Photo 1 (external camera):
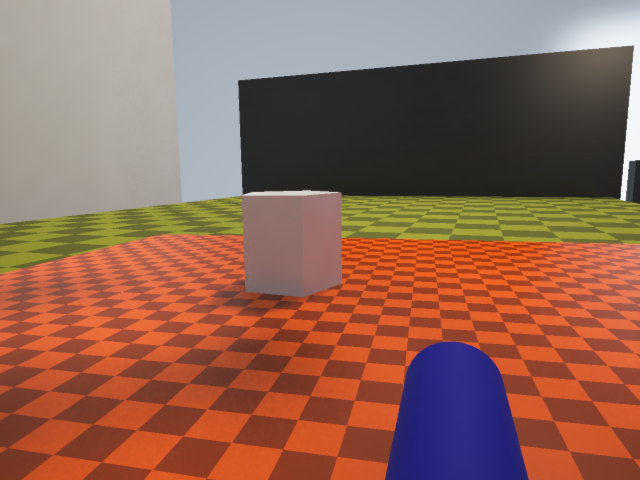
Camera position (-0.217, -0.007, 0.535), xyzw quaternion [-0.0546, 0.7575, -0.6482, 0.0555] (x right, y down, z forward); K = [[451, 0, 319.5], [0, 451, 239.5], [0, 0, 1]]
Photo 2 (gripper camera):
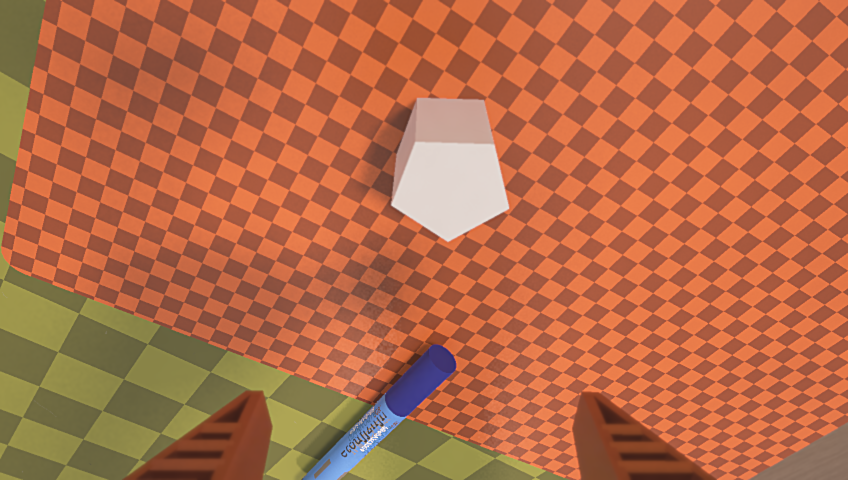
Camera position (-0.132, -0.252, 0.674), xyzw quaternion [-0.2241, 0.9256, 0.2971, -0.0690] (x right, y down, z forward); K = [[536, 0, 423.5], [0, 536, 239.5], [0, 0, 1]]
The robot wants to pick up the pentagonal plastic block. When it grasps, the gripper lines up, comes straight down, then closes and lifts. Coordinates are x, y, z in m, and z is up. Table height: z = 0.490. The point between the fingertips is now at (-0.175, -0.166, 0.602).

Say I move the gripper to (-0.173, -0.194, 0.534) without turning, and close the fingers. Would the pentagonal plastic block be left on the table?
Yes
